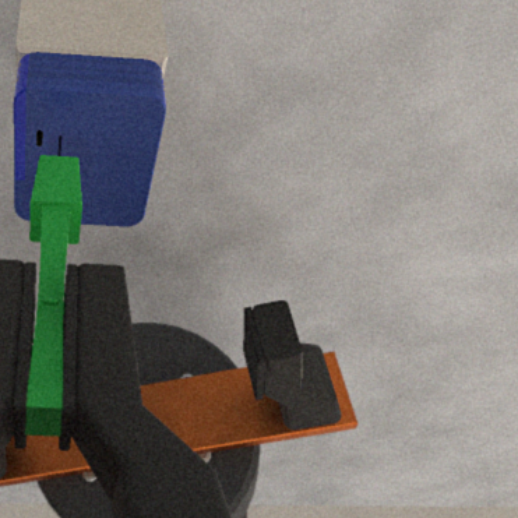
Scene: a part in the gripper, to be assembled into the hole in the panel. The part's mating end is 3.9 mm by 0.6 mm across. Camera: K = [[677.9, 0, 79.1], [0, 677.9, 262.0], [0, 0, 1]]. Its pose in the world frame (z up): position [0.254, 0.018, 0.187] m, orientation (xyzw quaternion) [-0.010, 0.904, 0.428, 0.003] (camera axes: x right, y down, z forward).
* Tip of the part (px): [60, 142]
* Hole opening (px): [39, 138]
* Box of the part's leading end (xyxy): [58, 134, 62, 149]
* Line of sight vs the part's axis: 37.5°
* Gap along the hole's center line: 4 mm
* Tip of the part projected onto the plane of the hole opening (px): [60, 129]

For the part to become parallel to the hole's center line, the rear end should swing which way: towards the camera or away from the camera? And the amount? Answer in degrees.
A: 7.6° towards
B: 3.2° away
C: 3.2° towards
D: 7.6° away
B

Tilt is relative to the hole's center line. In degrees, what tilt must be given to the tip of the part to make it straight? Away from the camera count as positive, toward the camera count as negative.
-3.2°

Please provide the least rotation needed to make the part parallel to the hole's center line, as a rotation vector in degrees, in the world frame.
[-3, 0, 0]

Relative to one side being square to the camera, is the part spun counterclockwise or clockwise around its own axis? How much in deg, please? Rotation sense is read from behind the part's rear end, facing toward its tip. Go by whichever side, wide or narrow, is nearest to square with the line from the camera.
0.3° counterclockwise

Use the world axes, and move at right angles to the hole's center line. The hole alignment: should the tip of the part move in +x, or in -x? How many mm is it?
5 mm +x

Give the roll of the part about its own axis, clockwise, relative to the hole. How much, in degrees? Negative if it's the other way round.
-0.3

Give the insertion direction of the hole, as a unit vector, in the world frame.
[0.00, 0.00, -1.00]

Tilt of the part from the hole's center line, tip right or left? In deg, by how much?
0.5° right

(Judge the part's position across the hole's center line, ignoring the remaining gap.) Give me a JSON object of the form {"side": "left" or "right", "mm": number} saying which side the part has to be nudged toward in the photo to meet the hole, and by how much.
{"side": "left", "mm": 5}

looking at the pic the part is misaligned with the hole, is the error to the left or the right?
to the right

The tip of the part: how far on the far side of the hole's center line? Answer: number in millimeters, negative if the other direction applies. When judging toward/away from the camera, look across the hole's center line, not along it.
-3

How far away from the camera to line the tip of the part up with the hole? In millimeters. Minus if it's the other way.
3
